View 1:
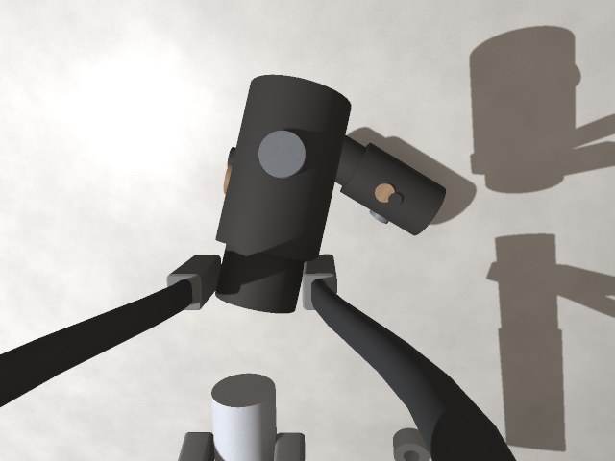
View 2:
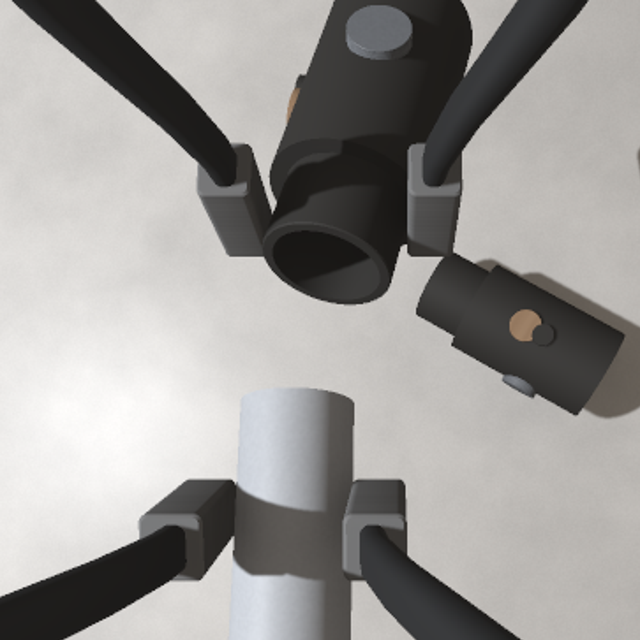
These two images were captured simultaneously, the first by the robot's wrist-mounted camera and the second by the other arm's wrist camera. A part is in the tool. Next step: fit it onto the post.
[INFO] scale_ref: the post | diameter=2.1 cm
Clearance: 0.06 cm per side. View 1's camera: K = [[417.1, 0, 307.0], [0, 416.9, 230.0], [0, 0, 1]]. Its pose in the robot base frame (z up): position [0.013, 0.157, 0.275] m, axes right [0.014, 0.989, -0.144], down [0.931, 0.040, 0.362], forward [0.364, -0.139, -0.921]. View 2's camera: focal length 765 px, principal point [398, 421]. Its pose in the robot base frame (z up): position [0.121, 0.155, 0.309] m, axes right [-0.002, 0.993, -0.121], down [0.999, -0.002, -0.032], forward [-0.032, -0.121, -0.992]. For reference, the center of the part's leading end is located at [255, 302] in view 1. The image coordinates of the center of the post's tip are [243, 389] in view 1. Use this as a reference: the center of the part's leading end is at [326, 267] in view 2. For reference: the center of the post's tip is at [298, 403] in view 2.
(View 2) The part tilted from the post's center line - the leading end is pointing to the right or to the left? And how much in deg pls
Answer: 14 degrees left
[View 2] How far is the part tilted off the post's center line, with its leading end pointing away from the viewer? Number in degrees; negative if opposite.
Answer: -9
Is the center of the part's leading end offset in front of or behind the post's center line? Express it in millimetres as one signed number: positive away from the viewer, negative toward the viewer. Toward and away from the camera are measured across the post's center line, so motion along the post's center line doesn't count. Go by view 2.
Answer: +2.4
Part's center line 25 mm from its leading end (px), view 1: [272, 227]
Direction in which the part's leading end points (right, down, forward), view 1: [-0.22, 0.98, -0.01]
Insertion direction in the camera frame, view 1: [0.01, 0.99, 0.16]
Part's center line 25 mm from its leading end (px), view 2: [356, 172]
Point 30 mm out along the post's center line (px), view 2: [302, 256]
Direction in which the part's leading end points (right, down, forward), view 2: [-0.22, 0.89, -0.40]
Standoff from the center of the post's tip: 29.0 mm
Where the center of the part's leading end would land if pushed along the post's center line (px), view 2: [322, 407]
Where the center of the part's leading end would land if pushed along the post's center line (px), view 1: [258, 384]
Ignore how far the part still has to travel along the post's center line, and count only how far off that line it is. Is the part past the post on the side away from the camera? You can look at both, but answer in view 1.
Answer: Yes
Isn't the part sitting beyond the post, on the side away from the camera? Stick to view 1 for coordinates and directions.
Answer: Yes
